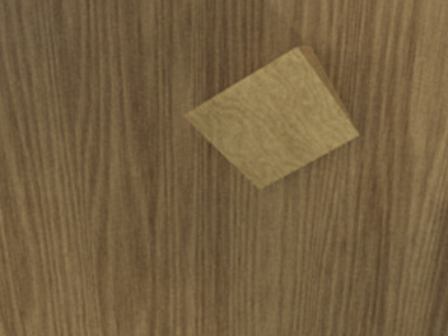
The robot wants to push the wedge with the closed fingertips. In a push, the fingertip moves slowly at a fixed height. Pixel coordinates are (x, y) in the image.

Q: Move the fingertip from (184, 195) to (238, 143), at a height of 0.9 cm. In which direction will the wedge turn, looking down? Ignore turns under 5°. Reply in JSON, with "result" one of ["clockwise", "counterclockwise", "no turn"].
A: {"result": "no turn"}
